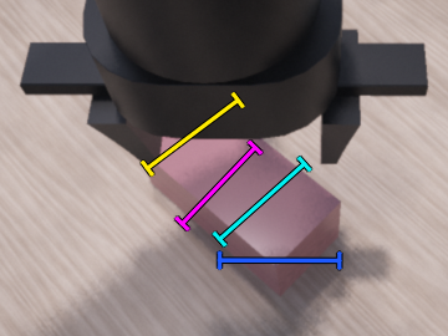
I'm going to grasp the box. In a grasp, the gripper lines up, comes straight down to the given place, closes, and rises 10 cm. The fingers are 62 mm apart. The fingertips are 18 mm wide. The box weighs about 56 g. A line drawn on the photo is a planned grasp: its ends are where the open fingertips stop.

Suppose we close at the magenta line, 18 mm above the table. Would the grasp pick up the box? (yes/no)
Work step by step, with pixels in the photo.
Open fingertips: [182, 223] and [255, 147]
Way in: clear.
The fingers overlap it by 27 mm from their tips.
Width at the pads: 49 mm
Once gripped, the pads press on it head-on.
Weight: about 56 g
Center of mass: [239, 191], 14 mm horizontally from the middle of where it's gripped
The pads can hold that.
Answer: yes
